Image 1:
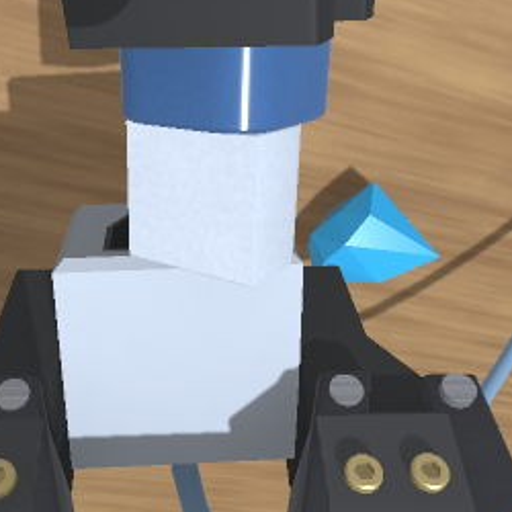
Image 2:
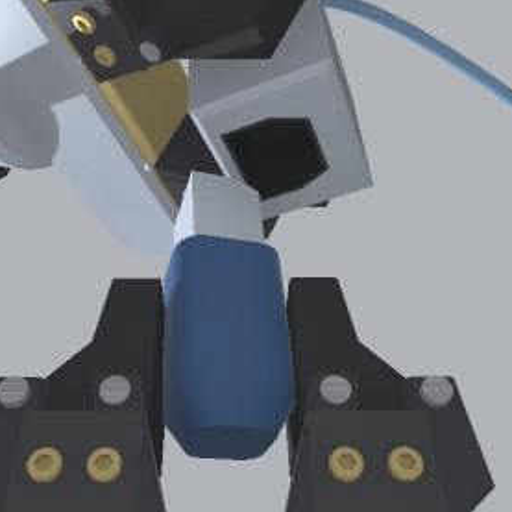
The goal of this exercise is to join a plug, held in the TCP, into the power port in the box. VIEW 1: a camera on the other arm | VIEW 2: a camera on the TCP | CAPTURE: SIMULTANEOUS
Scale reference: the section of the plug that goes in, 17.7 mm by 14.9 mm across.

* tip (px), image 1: (221, 254)
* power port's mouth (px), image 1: (173, 228)
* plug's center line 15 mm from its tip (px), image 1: (224, 135)
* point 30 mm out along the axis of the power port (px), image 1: (166, 14)
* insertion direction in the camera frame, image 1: [0.02, 0.93, 0.36]
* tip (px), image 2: (216, 206)
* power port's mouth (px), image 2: (278, 157)
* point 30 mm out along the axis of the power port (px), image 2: (291, 274)
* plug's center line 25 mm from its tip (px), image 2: (222, 302)
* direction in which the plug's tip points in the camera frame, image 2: [-0.05, -0.80, 0.59]
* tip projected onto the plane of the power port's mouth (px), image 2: (216, 200)
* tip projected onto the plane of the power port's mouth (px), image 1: (221, 267)

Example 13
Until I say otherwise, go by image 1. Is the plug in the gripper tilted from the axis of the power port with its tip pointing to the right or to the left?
left

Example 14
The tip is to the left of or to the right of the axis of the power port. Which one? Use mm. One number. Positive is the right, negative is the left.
6.5

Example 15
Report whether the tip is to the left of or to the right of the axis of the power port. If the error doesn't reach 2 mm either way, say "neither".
right

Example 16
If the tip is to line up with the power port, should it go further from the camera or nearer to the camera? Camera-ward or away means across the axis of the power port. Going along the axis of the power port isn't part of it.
further

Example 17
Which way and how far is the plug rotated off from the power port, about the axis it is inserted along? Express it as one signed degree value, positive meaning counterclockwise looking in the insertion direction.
-39°

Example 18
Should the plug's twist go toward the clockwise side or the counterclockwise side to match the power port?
counterclockwise

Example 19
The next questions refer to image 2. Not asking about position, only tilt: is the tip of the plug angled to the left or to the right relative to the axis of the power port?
left

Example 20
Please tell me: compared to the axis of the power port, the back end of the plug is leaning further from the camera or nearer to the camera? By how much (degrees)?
1 deg further
